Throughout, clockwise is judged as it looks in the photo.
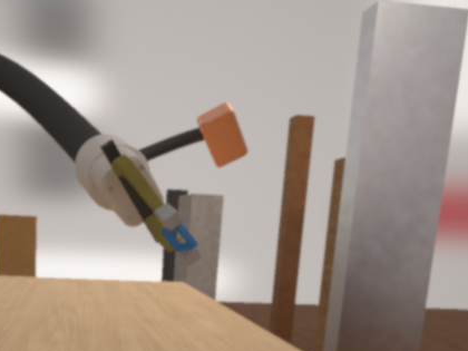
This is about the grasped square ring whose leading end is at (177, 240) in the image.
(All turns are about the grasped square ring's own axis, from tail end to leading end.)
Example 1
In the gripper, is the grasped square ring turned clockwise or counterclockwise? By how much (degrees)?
Counterclockwise, 16 degrees
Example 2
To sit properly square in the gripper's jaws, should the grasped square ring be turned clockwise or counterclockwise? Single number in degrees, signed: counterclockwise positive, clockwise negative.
-16
